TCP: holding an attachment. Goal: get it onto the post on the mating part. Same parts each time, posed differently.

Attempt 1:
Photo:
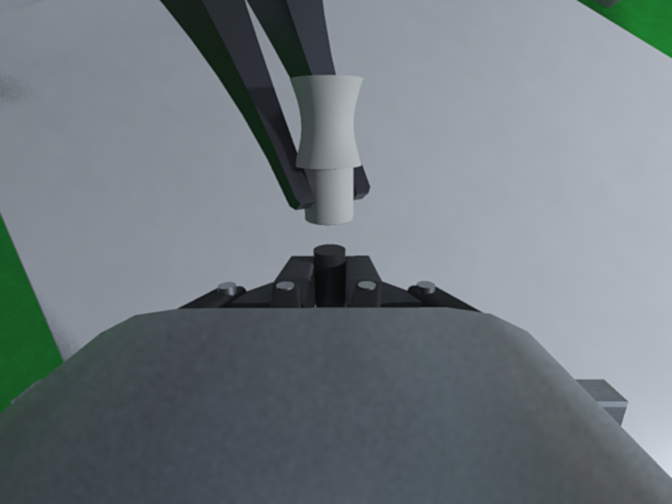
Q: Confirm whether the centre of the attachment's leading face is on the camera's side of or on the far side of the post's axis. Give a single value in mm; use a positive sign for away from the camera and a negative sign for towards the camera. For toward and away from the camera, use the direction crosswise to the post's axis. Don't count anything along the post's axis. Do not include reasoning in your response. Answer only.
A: 0.0

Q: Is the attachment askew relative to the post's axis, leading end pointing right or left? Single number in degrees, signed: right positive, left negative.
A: 0.0

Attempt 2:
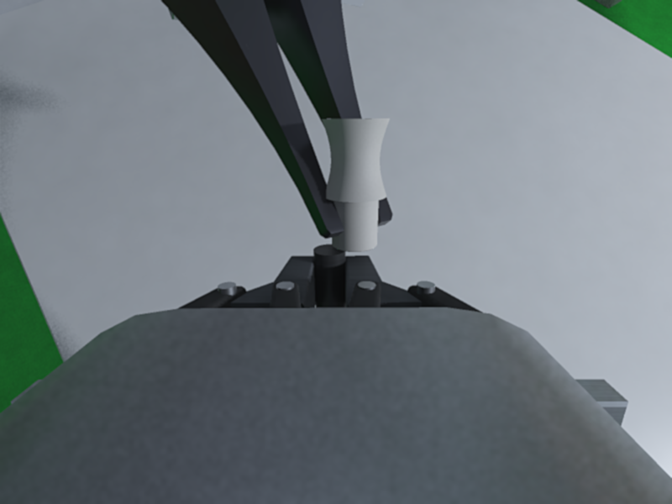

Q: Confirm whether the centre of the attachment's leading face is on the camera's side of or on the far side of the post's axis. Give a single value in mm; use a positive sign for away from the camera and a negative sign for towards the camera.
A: +4.5

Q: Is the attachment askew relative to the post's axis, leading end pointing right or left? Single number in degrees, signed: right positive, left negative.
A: 0.0

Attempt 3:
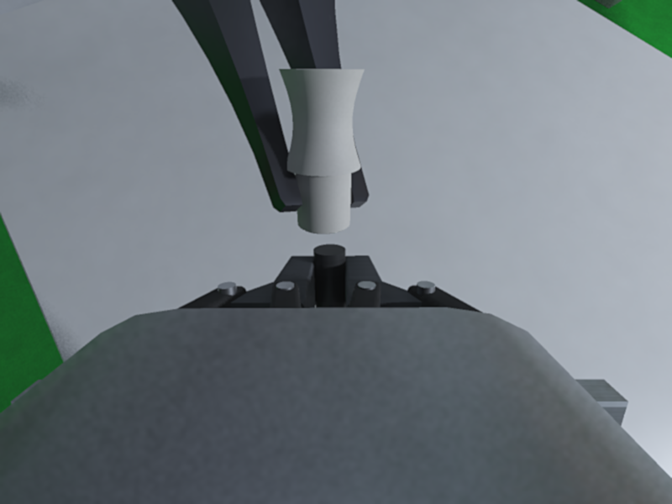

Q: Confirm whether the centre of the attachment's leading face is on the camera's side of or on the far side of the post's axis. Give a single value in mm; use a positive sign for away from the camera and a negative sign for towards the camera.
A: -9.4

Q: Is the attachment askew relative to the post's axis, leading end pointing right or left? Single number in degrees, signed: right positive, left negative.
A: -0.6

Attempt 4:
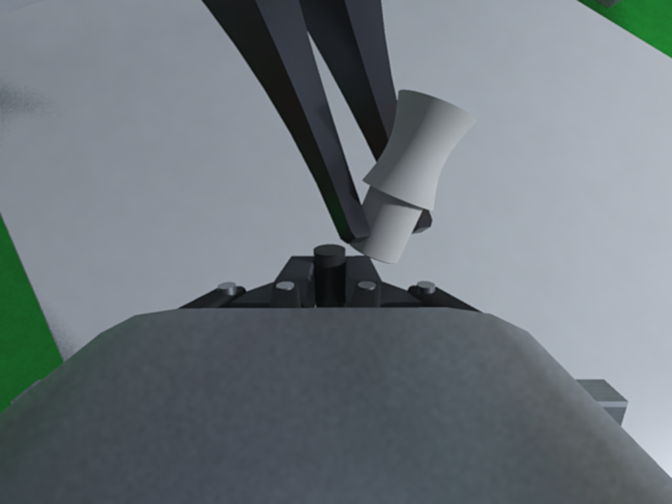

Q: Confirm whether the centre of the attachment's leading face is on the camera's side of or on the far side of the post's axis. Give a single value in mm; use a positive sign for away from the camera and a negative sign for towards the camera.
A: -16.5

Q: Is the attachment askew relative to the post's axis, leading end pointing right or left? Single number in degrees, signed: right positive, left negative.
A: -21.9

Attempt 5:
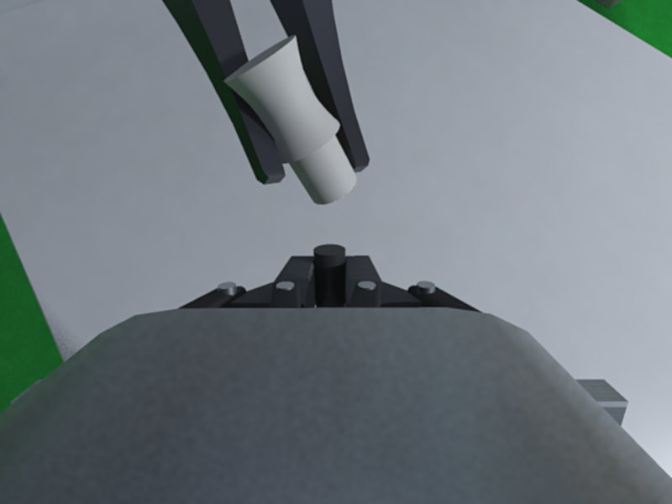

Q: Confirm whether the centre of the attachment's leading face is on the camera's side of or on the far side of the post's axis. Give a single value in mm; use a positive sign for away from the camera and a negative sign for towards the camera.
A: -0.6

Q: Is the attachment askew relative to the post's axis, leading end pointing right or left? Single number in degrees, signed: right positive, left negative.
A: +26.6

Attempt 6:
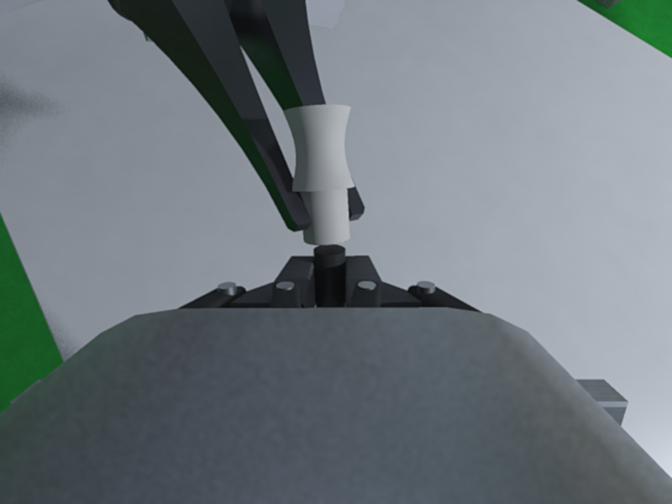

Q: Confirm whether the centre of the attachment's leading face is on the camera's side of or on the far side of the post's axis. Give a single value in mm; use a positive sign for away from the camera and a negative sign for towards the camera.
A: +1.3

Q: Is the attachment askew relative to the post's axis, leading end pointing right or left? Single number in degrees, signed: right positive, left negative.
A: +3.1

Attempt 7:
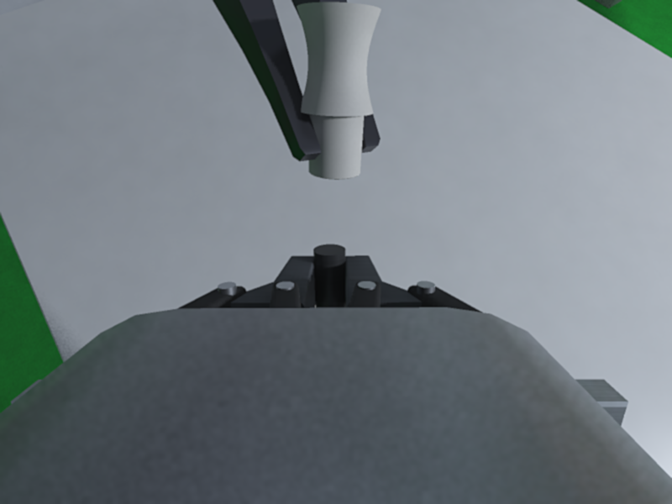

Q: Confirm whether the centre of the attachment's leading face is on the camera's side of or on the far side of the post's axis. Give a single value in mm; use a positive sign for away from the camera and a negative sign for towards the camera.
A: -2.5

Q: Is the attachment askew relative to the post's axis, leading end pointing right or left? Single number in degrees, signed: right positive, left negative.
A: -2.2

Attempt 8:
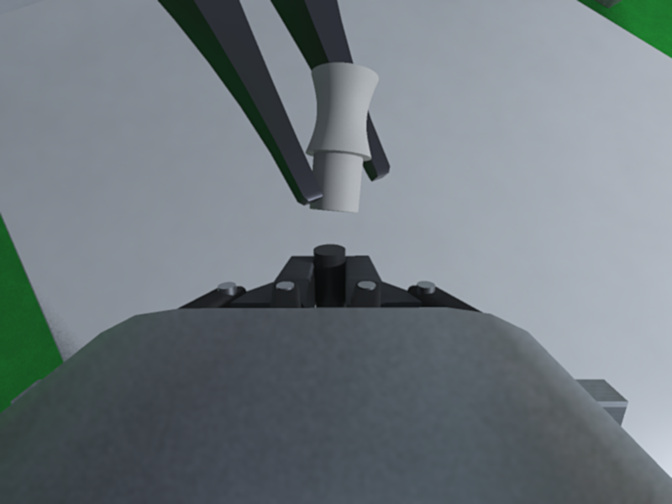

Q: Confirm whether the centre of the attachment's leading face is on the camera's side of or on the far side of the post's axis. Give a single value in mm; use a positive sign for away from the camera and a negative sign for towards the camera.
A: -1.1

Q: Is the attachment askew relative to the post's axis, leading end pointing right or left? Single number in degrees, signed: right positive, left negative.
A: -5.6
